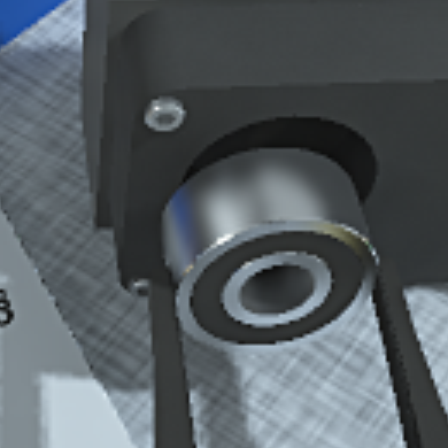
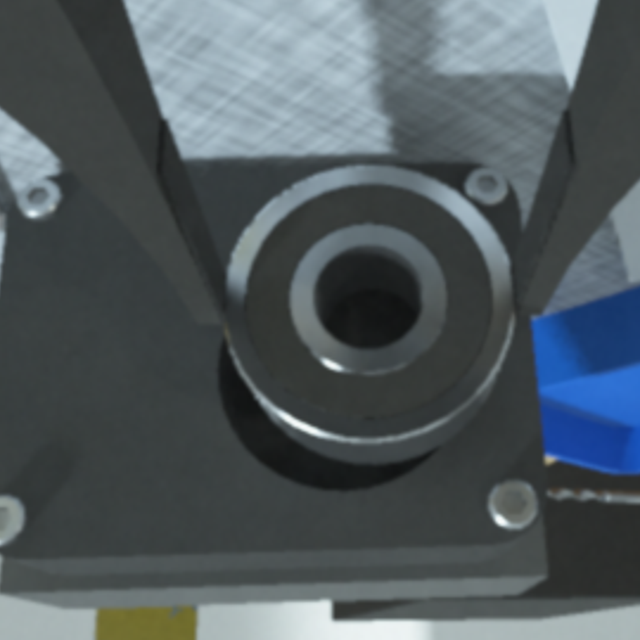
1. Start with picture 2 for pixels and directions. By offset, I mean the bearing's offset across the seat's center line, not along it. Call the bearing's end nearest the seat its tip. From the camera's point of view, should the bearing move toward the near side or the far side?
Toward the near side.
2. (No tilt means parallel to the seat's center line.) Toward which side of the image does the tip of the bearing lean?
Right
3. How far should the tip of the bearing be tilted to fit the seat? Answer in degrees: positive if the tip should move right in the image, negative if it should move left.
-2°
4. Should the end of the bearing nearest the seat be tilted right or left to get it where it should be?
left
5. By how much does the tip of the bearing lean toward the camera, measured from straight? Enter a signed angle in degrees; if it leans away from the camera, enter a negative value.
-3°
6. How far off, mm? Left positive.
-4.7 mm
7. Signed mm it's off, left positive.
-4.7 mm
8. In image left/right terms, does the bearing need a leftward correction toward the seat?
Yes
